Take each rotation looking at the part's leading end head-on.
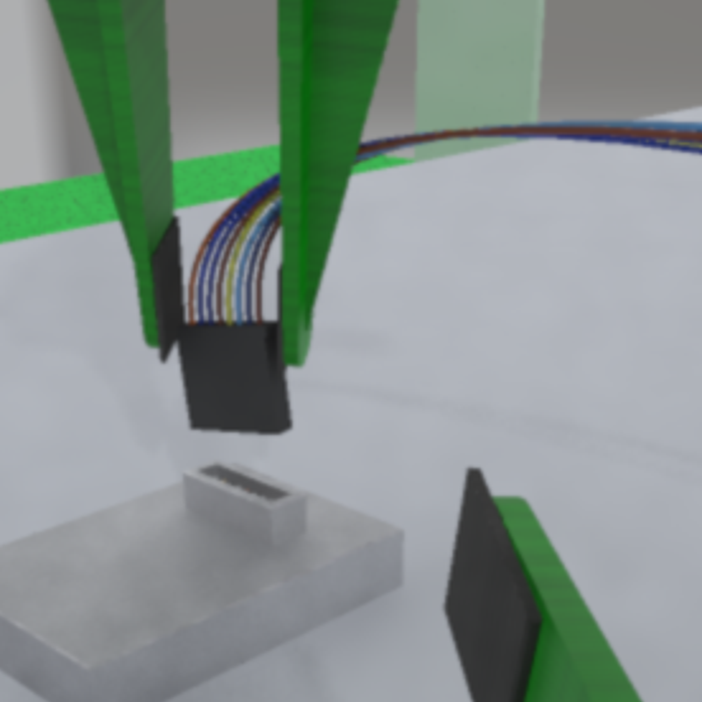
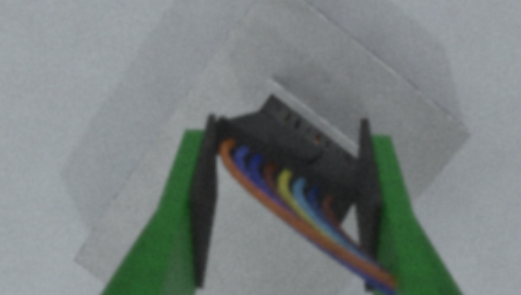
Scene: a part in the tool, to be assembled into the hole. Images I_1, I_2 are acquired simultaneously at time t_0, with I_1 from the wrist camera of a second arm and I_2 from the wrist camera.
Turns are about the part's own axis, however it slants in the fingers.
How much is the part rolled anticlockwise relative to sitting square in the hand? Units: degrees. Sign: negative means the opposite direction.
26
